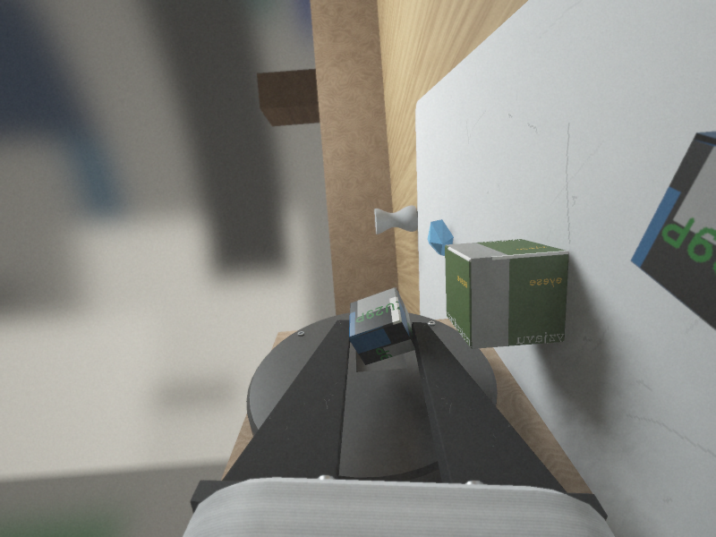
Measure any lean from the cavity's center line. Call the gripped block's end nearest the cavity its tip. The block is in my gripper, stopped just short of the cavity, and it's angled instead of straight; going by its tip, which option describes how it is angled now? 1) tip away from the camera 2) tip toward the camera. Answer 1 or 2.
1
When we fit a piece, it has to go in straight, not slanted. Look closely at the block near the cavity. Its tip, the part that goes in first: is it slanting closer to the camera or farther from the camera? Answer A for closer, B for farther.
B
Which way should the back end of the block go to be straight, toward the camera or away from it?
Away from the camera, by 12°.
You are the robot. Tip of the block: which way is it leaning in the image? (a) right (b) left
a
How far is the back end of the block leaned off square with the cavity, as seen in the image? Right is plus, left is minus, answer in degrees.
-19°
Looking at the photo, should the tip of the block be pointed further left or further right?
It should be pointed further left.
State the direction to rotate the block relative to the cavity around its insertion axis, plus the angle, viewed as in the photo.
counterclockwise, 4°
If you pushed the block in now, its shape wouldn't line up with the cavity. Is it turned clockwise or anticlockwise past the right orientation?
It's turned clockwise past it.
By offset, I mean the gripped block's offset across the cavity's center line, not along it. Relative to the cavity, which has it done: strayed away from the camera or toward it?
toward
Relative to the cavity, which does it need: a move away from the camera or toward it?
away
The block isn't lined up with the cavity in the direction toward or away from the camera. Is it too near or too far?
Too near
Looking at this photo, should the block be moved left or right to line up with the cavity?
It should be moved left.
